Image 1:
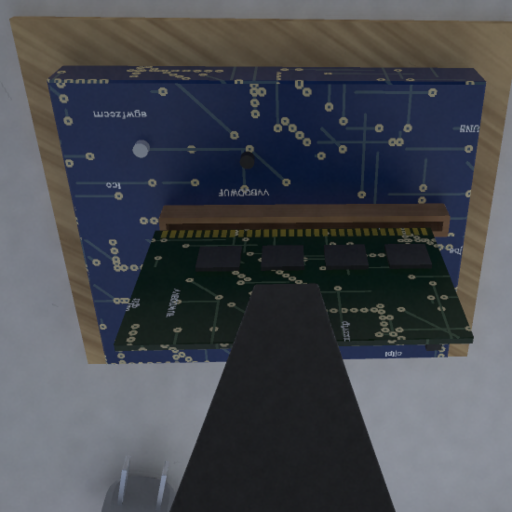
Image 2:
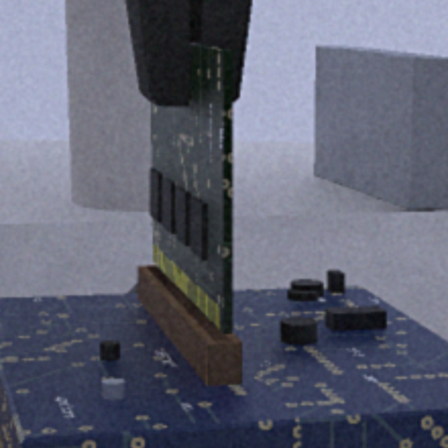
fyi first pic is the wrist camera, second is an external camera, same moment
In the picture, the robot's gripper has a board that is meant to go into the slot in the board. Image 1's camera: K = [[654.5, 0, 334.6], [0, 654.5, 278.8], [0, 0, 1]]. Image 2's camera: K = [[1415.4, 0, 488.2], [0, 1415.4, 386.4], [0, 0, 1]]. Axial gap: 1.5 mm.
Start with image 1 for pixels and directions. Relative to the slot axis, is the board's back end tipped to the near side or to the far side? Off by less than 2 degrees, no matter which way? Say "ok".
ok

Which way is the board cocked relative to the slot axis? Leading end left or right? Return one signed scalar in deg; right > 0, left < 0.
0
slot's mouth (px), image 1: (306, 227)
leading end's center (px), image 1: (294, 231)
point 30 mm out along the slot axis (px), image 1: (309, 294)
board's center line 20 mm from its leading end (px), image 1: (295, 274)
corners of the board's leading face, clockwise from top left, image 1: (160, 229), (425, 227), (425, 233), (161, 235)
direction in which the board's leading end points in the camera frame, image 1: [-0.06, -0.53, 0.84]
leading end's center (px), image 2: (188, 294)
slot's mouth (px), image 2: (183, 299)
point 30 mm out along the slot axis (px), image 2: (181, 134)
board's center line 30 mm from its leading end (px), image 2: (187, 126)
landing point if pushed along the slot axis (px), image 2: (188, 302)
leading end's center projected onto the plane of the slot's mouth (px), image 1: (294, 228)

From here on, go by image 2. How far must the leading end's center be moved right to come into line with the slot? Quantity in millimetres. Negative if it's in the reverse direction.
-0.8

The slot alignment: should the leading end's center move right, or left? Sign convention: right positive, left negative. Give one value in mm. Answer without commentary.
-0.8
